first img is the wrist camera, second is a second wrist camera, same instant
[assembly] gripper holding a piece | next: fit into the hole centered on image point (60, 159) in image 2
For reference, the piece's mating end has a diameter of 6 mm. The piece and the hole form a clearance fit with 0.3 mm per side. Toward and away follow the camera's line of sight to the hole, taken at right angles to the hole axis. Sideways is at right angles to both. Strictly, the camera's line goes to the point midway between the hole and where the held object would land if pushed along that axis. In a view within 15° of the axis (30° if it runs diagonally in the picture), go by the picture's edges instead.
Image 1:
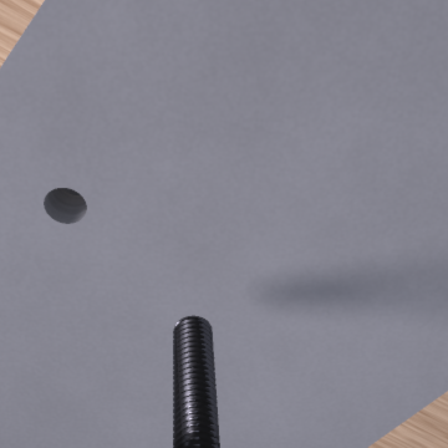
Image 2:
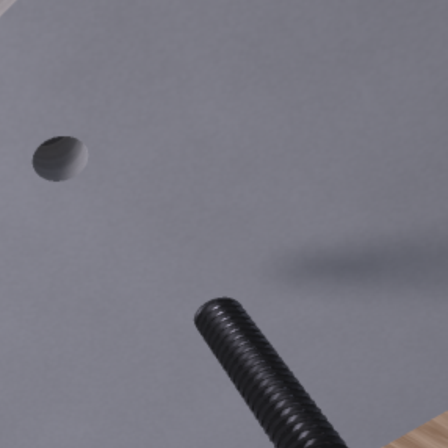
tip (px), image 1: [192, 329]
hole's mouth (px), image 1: [65, 206]
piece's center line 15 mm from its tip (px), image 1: [195, 410]
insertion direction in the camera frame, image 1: [0.04, -0.48, 0.87]
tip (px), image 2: [217, 314]
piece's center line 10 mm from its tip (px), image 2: [262, 379]
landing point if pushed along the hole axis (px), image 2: [192, 271]
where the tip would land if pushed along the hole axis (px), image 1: [195, 295]
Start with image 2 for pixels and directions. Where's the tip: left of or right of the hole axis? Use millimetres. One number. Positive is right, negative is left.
7.8
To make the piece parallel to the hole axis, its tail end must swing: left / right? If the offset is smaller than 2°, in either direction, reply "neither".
left
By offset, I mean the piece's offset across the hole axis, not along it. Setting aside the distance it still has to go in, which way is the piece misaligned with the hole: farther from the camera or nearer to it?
Farther
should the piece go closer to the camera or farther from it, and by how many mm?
closer to the camera, 24.5 mm
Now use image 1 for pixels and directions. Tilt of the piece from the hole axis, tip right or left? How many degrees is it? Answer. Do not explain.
left, 4°
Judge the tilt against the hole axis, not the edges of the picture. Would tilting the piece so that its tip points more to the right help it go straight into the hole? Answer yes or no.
yes
